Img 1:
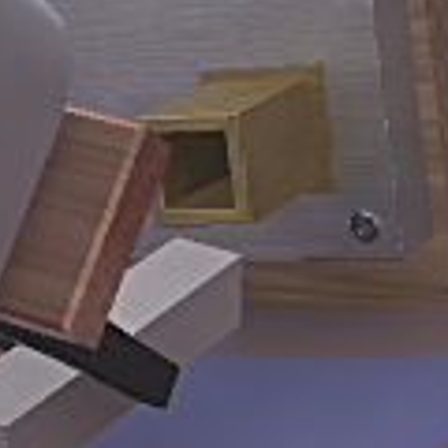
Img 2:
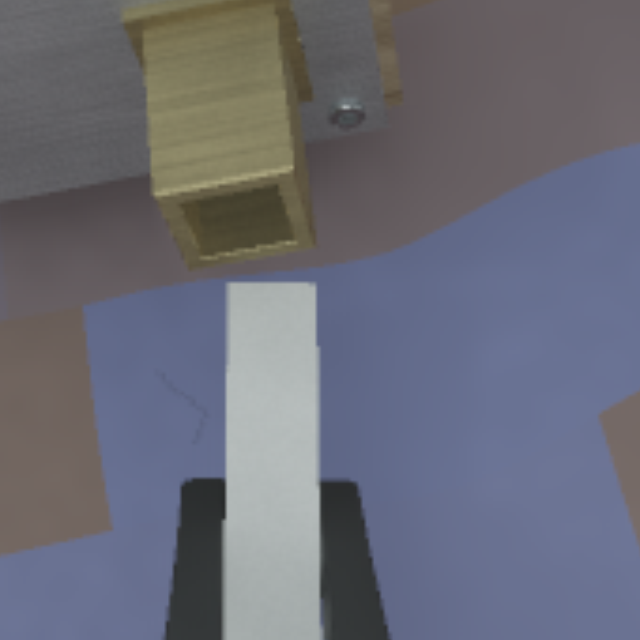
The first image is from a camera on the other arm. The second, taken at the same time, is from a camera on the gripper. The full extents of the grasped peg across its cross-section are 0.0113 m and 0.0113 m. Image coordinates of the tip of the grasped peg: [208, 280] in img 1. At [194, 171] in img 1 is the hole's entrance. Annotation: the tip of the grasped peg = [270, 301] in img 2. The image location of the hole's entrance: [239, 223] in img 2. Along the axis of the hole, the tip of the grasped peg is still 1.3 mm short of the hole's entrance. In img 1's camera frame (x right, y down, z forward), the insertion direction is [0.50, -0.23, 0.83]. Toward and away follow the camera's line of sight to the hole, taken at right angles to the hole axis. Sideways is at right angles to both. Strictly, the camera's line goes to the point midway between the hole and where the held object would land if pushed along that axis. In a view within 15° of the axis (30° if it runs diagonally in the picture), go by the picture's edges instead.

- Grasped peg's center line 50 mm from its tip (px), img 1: [6, 427]
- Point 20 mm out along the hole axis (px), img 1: [129, 205]
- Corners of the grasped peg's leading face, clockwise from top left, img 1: [176, 236], [241, 255], [240, 323], [176, 304]
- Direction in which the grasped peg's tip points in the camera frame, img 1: [0.58, -0.33, 0.75]
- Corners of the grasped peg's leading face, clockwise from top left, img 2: [227, 281], [316, 283], [310, 319], [227, 318]
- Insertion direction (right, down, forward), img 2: [-0.10, -0.90, 0.43]
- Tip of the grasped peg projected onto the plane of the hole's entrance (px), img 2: [269, 292]
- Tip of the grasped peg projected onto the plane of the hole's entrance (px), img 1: [212, 277]

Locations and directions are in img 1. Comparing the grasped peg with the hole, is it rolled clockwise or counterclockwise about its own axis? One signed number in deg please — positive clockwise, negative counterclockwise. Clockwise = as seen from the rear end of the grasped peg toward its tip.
13

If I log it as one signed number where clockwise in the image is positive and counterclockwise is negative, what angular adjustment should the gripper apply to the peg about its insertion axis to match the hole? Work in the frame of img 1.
-13°

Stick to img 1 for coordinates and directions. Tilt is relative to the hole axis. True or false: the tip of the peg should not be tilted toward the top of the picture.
True

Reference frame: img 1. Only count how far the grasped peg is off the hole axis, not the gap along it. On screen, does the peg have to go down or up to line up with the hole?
Up

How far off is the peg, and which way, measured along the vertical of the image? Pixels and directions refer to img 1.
15.0 mm toward the bottom

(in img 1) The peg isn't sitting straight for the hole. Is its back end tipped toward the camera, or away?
Away

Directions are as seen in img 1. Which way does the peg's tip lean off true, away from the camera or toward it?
Toward

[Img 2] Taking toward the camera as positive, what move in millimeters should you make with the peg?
16.2 mm
